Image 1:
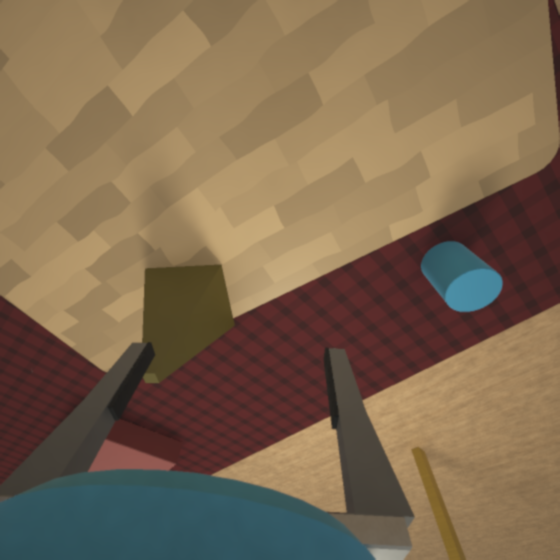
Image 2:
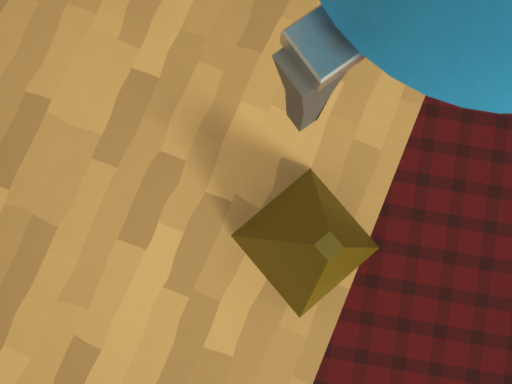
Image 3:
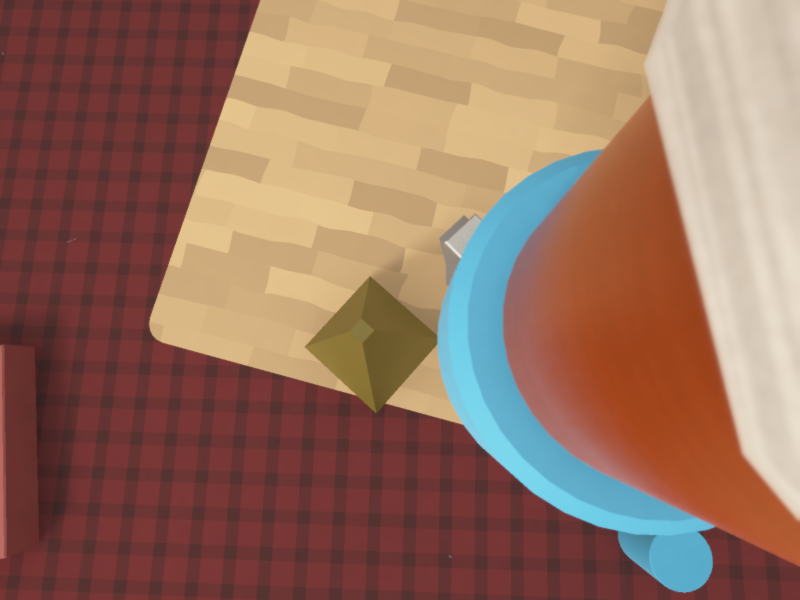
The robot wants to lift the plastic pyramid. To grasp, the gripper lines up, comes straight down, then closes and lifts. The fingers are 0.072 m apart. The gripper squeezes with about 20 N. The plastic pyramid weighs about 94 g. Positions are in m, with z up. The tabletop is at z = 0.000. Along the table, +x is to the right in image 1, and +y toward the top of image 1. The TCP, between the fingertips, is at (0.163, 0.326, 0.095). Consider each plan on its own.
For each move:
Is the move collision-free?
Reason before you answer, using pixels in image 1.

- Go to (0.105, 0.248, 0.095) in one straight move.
Path of the gripper's tip: (238, 350) to (148, 444)
Height above the table: 0.095 m to 0.095 m
Nothing is in the way.
Answer: Yes

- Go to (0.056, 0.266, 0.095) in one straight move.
Path of the gripper's tip: (238, 350) to (52, 423)
Height above the table: 0.095 m to 0.095 m
Nothing is in the way.
Answer: Yes

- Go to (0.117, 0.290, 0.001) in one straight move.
Path of the gripper's tip: (238, 350) to (203, 292)
Height above the table: 0.095 m to 0.001 m
After 0.070 m, a finger hits the plastic pyramid at (158, 309).
Answer: No

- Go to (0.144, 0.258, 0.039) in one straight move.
Path of the gripper's tip: (238, 350) to (231, 359)
Height above the table: 0.095 m to 0.039 m
After 0.043 m, a finger hits the plastic pyramid at (163, 358).
Answer: No

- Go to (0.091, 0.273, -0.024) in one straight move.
Path of the gripper's tip: (238, 350) to (186, 292)
Height above the table: 0.095 m to -0.024 m
After 0.069 m, a finger hits the plastic pyramid at (149, 316).
Answer: No
